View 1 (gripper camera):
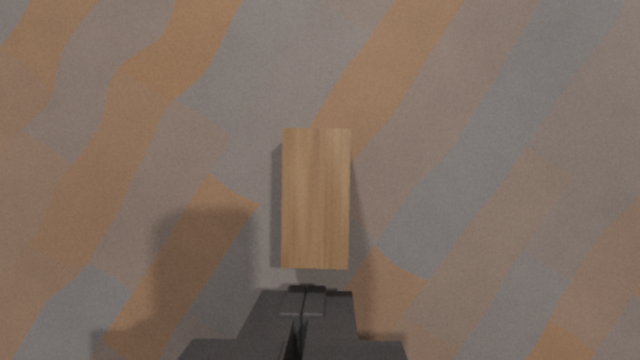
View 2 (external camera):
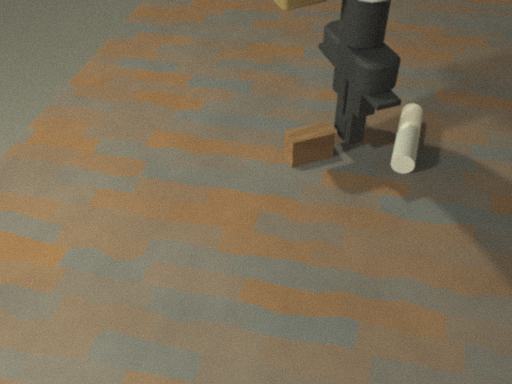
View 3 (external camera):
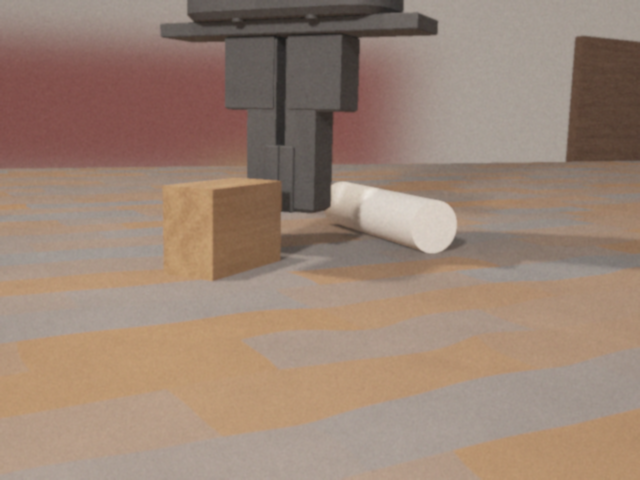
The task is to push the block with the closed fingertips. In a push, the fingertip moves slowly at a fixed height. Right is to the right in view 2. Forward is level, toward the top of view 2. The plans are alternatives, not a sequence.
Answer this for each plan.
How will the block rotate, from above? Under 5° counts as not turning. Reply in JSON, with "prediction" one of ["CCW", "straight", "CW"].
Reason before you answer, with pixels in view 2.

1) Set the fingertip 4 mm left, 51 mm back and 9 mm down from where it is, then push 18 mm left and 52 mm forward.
Center of mass: (309, 144)
Path: (349, 174) to (325, 141)
Looking along the push, its line passes 22 mm right of the center of mass.
Pushing on the right turns it counterclockwise.
Answer: {"prediction": "CCW"}

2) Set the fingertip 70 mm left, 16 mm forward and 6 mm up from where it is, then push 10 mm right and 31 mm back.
Center of mass: (309, 144)
Path: (280, 122) to (292, 140)
Looking along the push, its line passes 18 mm right of the center of mass.
Pushing on the right turns it counterclockwise.
Answer: {"prediction": "CCW"}
